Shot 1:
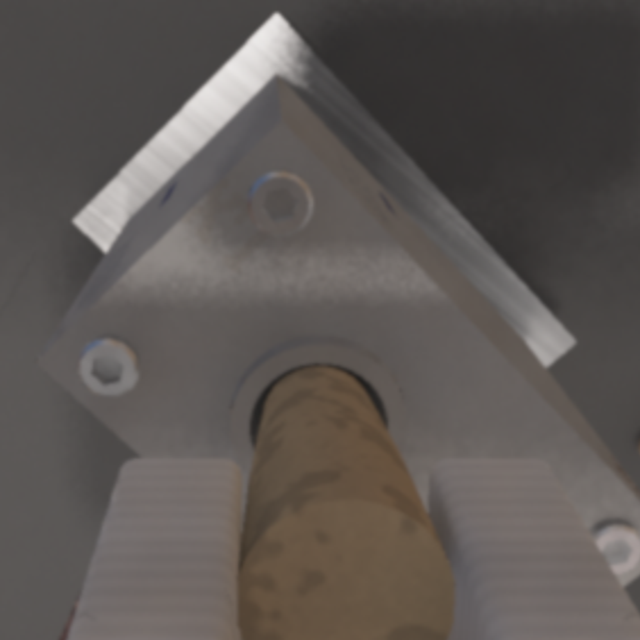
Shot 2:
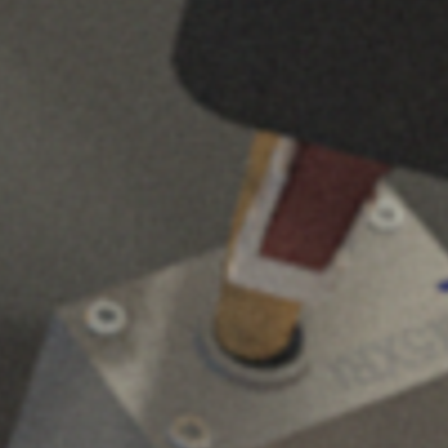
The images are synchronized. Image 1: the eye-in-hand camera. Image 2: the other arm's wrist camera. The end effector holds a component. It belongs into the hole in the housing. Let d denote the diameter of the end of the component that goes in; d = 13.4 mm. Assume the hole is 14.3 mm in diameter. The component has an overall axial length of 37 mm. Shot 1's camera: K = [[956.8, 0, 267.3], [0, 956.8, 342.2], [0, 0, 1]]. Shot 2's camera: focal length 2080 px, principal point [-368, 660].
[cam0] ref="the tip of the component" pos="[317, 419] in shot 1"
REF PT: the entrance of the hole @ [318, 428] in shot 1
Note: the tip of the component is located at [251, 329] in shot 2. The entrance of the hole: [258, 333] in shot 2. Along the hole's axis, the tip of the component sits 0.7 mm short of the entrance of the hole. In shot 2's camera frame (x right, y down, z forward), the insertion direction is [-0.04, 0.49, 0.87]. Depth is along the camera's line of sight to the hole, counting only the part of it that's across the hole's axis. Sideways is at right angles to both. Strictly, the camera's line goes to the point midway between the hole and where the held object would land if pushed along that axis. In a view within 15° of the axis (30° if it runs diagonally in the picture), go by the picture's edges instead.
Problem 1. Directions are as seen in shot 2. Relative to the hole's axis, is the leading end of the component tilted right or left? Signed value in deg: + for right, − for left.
+6
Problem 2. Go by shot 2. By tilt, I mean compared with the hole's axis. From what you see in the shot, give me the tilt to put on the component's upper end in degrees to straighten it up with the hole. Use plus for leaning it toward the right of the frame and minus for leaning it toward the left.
6°
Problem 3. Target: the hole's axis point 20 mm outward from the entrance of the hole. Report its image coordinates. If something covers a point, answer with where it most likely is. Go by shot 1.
[330, 528]
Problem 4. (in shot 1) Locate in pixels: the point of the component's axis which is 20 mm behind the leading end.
[329, 496]
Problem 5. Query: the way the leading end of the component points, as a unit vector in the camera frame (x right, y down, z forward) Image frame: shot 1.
[0.00, -0.24, 0.97]
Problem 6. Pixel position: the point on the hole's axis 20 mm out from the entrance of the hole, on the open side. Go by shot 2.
[299, 248]
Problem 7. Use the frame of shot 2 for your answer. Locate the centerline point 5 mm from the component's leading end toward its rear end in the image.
[257, 308]
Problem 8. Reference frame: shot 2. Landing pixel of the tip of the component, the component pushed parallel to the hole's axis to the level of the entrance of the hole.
[249, 332]
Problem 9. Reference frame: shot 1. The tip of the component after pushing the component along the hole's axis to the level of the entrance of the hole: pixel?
[317, 416]
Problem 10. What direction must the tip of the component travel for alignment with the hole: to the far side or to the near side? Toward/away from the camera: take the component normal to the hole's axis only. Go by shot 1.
far side
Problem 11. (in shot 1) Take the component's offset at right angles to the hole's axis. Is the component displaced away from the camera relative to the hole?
No
